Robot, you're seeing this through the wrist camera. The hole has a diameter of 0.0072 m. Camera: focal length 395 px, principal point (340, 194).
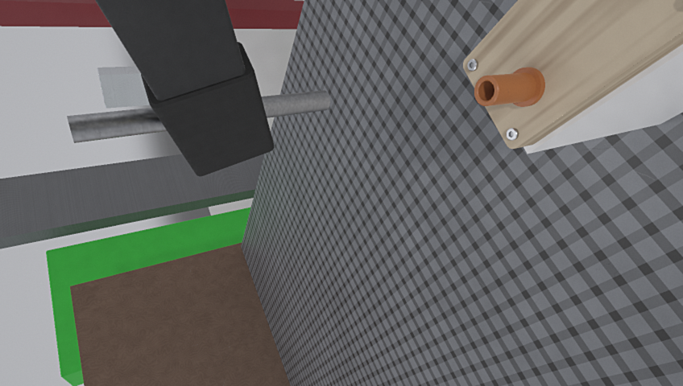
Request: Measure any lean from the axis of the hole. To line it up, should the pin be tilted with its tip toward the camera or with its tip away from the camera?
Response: Tilt it 2° with its tip toward the camera.

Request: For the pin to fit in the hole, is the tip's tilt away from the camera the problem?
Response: Yes

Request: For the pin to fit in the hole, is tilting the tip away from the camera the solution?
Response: No

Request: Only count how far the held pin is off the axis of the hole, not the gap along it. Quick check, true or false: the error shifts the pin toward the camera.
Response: True

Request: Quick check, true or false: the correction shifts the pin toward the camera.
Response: False

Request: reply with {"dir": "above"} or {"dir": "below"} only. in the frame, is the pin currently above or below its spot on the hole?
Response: {"dir": "above"}

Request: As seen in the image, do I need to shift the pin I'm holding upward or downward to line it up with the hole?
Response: downward
